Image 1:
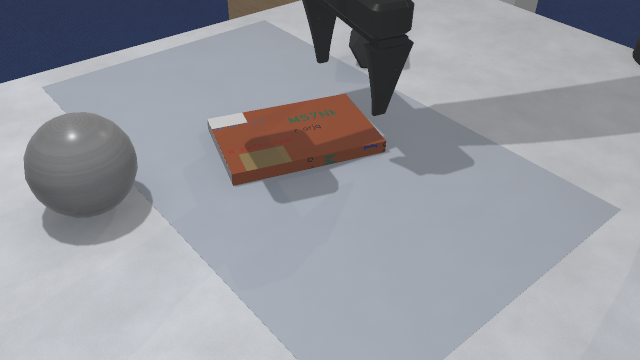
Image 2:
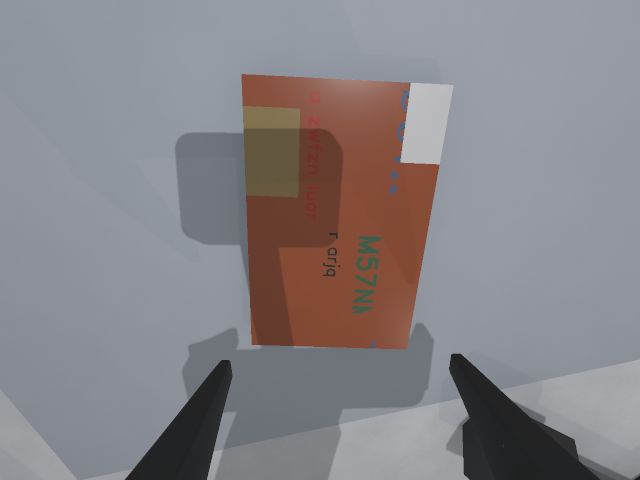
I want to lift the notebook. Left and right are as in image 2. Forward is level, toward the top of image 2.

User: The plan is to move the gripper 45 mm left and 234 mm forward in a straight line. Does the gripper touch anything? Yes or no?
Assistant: Yes
